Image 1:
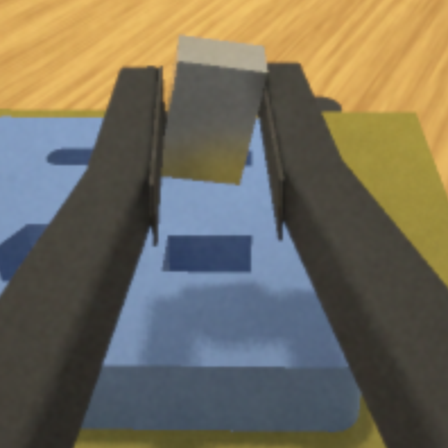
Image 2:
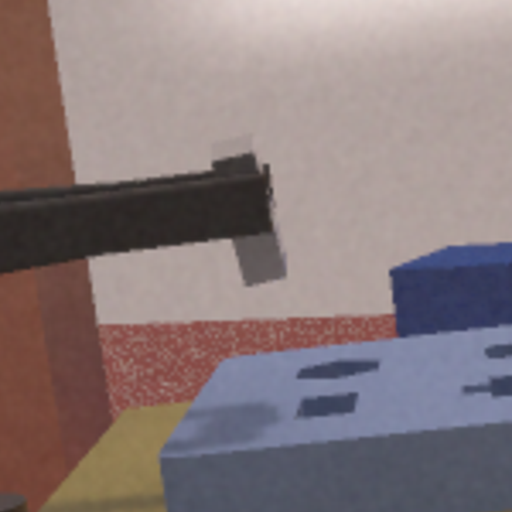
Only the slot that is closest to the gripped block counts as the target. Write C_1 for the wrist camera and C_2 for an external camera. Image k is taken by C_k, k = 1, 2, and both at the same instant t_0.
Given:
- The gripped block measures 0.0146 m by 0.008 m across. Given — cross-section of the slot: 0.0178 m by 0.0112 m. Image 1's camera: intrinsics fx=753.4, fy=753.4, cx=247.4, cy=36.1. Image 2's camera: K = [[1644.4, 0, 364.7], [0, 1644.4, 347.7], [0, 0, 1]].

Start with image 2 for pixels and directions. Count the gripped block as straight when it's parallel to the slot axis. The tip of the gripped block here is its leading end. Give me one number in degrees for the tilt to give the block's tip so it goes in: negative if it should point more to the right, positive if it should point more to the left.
+7°
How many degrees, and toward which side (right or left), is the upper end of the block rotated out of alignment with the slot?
7° to the left
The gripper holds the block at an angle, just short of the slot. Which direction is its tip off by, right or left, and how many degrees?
Right, 7 degrees
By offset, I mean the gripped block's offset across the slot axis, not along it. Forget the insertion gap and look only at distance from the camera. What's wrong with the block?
Too far from the camera.
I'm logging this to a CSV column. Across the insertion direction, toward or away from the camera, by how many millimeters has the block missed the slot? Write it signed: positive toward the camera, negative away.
-2
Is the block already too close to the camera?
No
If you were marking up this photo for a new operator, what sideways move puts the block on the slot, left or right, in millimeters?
Right, 8 mm
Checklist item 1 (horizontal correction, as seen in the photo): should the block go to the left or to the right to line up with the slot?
Right
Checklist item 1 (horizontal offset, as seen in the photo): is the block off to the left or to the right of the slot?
Left
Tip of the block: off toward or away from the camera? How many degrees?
Away, 10°
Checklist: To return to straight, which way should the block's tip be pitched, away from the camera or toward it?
The tip should be pitched 10° toward the camera.
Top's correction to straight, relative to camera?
10° away from the camera.
